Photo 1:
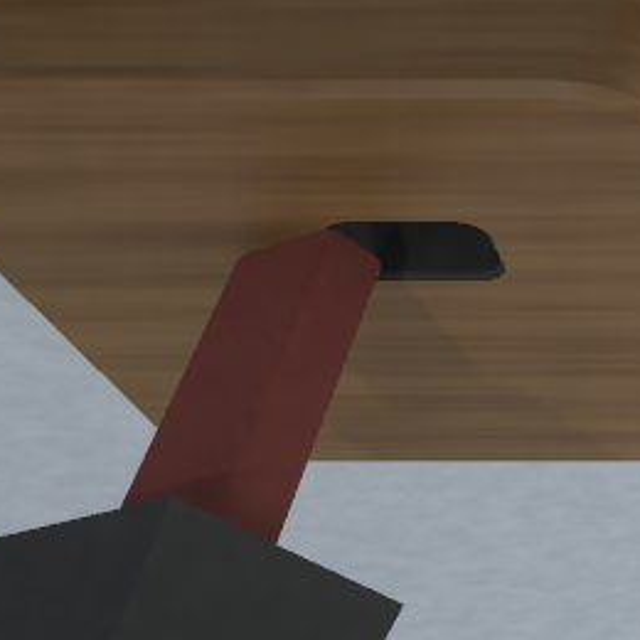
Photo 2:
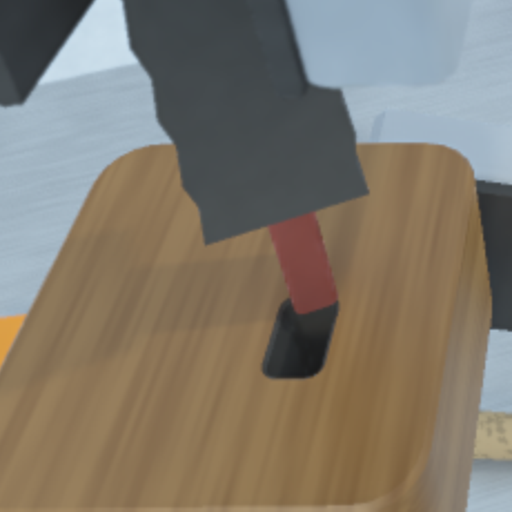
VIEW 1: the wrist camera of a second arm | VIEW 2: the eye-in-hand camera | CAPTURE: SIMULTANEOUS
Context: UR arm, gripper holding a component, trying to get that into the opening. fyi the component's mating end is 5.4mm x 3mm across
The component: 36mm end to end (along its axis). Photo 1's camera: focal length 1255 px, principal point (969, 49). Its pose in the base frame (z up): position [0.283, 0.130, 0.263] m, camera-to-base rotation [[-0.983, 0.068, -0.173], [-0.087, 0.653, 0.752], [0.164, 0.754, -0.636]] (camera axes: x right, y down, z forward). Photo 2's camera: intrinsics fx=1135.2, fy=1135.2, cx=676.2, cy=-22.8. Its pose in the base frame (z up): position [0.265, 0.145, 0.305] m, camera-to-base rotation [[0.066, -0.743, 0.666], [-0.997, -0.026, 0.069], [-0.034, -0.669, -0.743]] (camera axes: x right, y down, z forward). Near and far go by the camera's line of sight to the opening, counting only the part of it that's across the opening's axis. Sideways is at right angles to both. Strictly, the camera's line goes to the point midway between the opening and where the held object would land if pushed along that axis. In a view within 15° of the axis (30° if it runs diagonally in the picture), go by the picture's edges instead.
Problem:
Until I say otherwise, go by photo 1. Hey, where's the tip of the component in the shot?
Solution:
(311, 260)
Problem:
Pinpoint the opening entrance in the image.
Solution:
(416, 252)
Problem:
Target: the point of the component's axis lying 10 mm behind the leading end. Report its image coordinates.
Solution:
(208, 501)
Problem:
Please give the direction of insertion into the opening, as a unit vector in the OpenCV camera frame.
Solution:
[0.00, -0.73, 0.68]
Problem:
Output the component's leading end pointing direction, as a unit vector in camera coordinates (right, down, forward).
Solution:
[0.00, -0.73, 0.68]
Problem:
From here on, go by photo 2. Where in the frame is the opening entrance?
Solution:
(301, 335)
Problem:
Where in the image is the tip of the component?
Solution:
(311, 281)
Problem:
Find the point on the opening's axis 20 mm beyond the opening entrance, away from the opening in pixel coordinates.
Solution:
(234, 128)
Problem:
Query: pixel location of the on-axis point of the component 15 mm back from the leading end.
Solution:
(266, 132)
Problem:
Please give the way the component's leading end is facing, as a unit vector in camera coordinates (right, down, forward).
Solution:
[-0.02, 0.78, 0.62]
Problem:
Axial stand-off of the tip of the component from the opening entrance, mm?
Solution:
0.1 mm
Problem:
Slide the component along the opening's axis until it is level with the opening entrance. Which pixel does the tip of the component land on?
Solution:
(311, 282)
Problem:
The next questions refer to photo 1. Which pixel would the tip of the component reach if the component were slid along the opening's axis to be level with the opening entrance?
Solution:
(312, 256)
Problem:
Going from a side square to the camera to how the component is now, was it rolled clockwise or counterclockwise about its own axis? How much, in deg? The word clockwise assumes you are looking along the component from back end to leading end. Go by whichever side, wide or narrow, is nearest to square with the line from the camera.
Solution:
34° clockwise
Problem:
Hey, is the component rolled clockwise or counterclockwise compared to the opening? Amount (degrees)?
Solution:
24° counterclockwise
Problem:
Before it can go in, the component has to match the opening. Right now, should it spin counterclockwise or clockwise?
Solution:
clockwise
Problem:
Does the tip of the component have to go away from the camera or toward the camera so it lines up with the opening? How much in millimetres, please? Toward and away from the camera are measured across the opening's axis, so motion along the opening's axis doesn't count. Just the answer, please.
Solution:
2.4 mm toward
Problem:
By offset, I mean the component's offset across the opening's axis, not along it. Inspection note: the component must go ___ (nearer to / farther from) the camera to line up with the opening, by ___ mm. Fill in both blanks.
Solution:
Nearer to, 2.4 mm
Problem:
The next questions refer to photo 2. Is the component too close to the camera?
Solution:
No.
